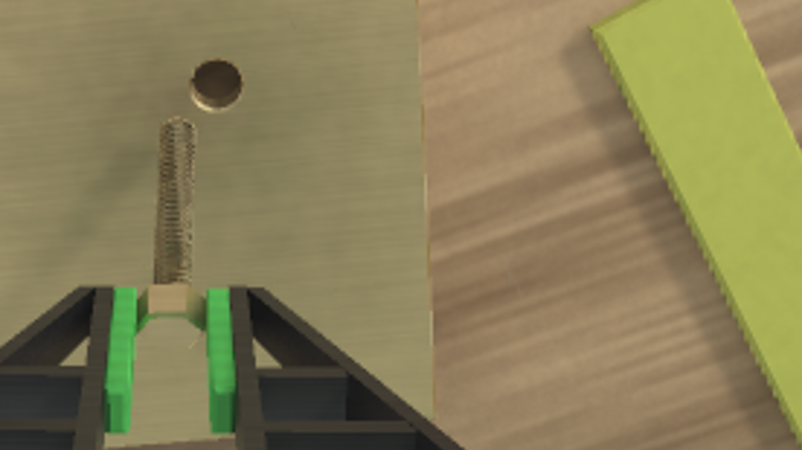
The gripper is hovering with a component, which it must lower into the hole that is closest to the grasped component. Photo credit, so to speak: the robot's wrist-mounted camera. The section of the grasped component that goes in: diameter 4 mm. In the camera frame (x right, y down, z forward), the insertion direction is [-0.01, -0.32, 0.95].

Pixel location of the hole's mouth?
(216,85)
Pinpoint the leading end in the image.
(177,128)
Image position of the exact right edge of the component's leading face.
(195,128)
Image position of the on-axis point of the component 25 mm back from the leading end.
(170,329)
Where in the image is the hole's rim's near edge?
(215,60)
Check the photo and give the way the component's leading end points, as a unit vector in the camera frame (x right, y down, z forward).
[0.02, -0.78, 0.63]
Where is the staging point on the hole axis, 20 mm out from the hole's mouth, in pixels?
(222,144)
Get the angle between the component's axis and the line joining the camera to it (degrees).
50°
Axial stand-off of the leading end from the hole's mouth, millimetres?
3.3 mm
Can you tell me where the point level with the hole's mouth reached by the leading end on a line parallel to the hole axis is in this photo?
(177,119)
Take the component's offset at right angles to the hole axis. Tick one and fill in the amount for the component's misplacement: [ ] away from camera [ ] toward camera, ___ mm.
Away from camera, 3.7 mm
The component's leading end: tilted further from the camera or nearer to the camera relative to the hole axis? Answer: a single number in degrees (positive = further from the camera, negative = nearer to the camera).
-32
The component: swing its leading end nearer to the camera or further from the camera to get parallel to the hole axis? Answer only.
further
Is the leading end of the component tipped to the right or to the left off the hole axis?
right
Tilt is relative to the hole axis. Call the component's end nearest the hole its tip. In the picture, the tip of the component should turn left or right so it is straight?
left
